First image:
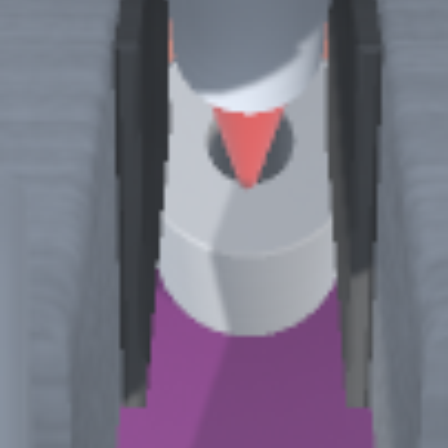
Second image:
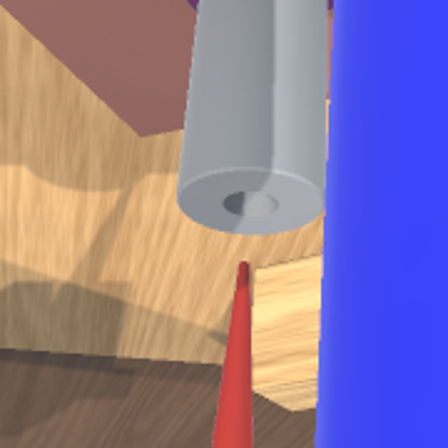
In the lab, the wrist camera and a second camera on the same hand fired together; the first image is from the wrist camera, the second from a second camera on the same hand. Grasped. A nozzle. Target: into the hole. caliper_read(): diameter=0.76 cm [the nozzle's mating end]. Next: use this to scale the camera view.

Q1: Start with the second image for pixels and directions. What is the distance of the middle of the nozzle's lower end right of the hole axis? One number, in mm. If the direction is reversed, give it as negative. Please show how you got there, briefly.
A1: Leading end at [244, 264], hole at [250, 204]
Gap along the axis ≈ 11.1 mm
Pushed straight in, it lands at [249, 183]
Its miss has a component of 2.5 px left
Scale that way ≈ 7.04 px/mm
Offset = 2.5 / 7.04 = 0.4 mm
=> -0.4

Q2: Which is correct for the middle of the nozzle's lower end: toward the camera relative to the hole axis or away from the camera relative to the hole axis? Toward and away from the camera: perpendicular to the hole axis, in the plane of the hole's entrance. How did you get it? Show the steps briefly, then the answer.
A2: The second image: leading end at [244, 264], hole at [250, 204]
The first image: leading end at [247, 180], hole at [250, 140]
Let g be the gap along the axis, d the offset away from the second image's camera, and s the offset to the right in the second image
s ≈ -0.4 mm
In the second image it looks 7.4 mm out along the axis: 0.91 g + 0.41 d = 7.4
In the first image it looks -3.4 mm out along the axis: 0.27 g + 0.96 d + 0.08 s = -3.4
Solving: g = 11.1 mm, d = -6.6 mm
=> Toward

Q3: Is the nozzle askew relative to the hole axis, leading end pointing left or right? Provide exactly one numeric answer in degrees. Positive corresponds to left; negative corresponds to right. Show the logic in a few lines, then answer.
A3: Leading end at [244, 264]
10 mm back along its center line: [239, 345]
If it were straight, that would be at [239, 345]
The difference has a component of 0.0 px right
At about 7.99 px/mm, that's 0.0 / 7.99 = 0.0 mm
Its rear end leans asin(0.0 / 10) = 0° that way
=> 0
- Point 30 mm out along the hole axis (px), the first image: [251, 36]
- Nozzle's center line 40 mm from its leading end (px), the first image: [248, 28]
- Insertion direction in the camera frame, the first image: [-0.02, 0.35, 0.94]
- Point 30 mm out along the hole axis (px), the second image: [235, 441]
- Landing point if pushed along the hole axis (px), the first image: [247, 210]

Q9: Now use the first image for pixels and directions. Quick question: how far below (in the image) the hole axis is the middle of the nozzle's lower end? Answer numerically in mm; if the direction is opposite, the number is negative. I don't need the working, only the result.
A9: 6.6

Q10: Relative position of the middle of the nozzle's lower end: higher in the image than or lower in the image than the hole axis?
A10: Lower
